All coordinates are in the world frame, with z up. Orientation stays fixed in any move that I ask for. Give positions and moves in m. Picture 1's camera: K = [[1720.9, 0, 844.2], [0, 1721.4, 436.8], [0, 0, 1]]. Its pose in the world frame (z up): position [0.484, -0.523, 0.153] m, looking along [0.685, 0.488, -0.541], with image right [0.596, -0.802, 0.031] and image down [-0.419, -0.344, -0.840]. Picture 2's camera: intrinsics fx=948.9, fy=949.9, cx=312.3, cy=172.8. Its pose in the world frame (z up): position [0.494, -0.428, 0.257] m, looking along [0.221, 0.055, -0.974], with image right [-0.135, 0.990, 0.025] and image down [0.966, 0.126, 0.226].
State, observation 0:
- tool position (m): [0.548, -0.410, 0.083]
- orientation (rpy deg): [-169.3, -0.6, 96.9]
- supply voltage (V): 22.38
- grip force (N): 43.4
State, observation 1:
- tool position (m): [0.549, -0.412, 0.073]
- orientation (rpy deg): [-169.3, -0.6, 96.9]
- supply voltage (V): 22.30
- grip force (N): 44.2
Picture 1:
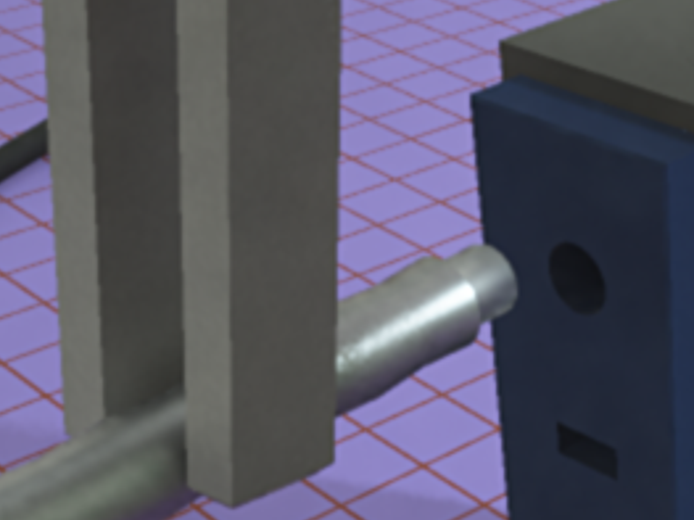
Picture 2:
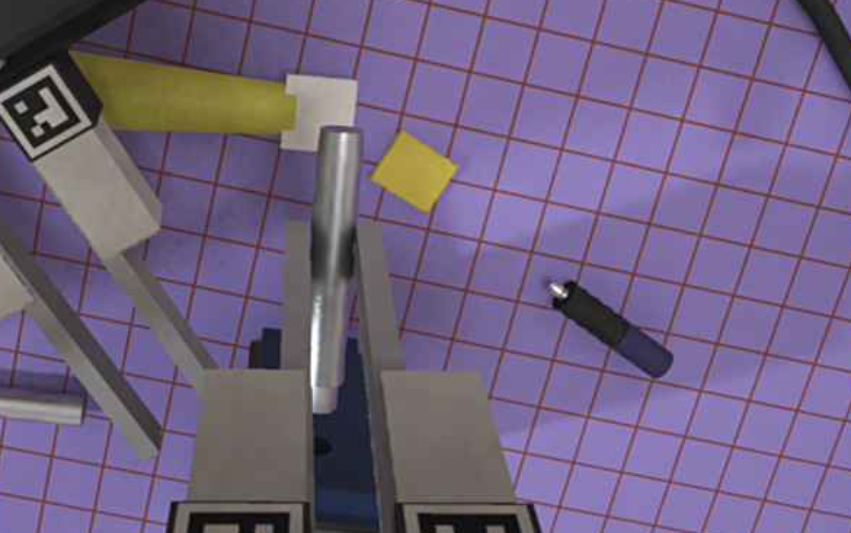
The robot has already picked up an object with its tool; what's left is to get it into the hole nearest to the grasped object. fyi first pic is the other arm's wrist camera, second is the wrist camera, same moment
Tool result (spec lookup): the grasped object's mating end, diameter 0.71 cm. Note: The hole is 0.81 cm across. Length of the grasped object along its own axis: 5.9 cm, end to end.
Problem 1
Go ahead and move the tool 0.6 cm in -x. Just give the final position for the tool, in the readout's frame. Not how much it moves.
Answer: [0.543, -0.412, 0.073]

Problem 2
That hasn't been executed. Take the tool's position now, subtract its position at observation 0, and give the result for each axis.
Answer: [0.001, -0.002, -0.010]
